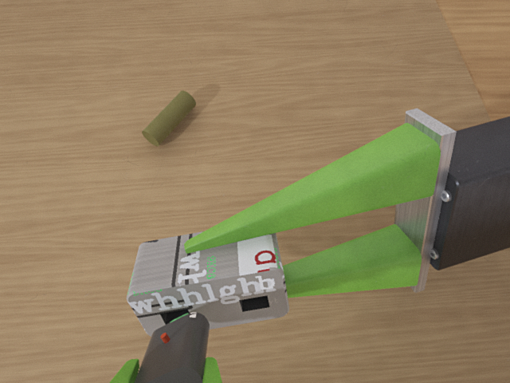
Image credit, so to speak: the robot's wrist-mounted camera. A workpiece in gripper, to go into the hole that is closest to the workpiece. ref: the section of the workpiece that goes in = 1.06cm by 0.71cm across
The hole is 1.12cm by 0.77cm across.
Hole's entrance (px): (176, 317)
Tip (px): (183, 319)
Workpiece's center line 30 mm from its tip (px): (169, 378)
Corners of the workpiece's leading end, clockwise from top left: (174, 319), (187, 312), (192, 320), (179, 326)
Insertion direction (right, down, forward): [-0.09, -0.58, 0.81]
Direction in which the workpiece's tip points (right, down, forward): [-0.05, -0.25, 0.97]
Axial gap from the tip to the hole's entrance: 3.5 mm
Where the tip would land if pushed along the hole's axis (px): (184, 312)
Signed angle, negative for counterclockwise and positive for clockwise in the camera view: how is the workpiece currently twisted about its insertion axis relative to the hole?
-17°
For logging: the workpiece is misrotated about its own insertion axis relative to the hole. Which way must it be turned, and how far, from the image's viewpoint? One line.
clockwise 17 degrees
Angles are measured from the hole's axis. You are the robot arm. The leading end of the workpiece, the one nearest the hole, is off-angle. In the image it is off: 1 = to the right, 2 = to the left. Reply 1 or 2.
1
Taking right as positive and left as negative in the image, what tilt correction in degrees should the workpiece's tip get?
-6°
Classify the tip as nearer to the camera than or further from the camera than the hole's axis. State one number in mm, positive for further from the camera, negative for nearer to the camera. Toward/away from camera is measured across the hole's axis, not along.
-3.4
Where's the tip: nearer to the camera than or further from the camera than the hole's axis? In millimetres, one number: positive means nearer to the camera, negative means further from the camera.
3.4
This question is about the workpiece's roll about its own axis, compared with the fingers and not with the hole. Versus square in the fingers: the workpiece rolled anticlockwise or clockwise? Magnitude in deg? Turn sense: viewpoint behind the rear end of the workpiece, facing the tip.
Anticlockwise, 28°
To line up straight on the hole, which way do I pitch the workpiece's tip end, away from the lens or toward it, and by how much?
Toward the lens, 21°
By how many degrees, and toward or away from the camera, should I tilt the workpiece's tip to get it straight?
21 degrees, toward the camera.
